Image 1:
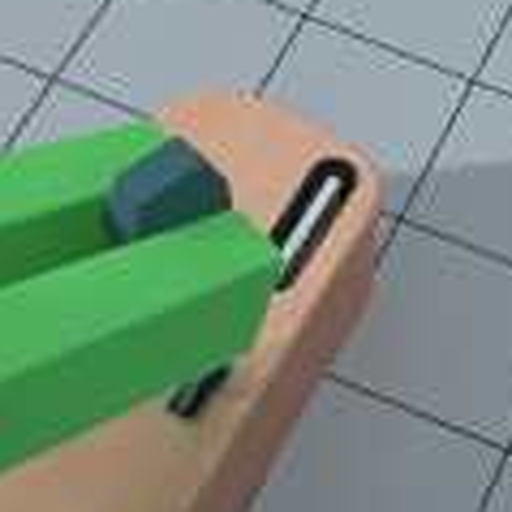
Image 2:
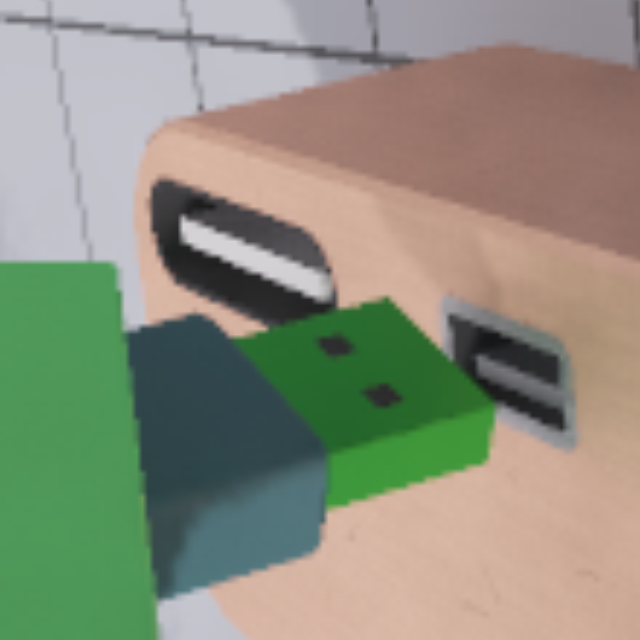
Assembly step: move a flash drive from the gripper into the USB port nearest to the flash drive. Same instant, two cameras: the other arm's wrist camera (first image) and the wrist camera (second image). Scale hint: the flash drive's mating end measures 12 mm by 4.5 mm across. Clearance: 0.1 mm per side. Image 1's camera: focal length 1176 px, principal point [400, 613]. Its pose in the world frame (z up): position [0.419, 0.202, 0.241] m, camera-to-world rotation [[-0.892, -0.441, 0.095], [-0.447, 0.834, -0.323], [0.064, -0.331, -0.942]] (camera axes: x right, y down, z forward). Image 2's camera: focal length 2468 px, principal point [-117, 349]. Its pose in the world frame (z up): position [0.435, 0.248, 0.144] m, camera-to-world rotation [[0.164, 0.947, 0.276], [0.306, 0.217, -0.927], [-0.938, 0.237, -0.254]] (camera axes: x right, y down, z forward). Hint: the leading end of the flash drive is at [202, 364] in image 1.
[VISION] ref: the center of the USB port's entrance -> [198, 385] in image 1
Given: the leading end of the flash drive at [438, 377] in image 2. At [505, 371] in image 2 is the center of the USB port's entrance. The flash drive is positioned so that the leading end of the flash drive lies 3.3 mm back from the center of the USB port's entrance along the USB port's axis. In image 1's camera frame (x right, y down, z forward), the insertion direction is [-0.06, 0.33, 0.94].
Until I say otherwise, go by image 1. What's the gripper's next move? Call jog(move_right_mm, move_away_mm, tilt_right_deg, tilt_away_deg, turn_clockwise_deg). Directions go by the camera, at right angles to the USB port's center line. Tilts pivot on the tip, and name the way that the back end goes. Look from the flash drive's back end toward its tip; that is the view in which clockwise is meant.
jog(-1.3, -1.7, 1, 2, -22)
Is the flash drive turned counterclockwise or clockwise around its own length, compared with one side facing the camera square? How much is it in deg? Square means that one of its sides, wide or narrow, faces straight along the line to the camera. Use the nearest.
Counterclockwise, 28°
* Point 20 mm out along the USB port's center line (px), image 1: [185, 315]
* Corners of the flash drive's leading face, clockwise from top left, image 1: [164, 376], [223, 333], [241, 352], [182, 396]
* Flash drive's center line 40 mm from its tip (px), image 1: [167, 207]
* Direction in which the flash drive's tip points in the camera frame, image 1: [-0.05, 0.30, 0.95]
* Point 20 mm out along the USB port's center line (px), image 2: [199, 454]
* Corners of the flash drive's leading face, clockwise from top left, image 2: [388, 293], [500, 403], [490, 464], [381, 352]
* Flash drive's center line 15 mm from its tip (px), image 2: [215, 441]
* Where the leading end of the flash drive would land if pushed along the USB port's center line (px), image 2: [486, 364]
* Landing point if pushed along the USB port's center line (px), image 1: [204, 375]
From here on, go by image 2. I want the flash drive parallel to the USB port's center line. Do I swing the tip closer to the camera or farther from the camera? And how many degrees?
Closer, 2°
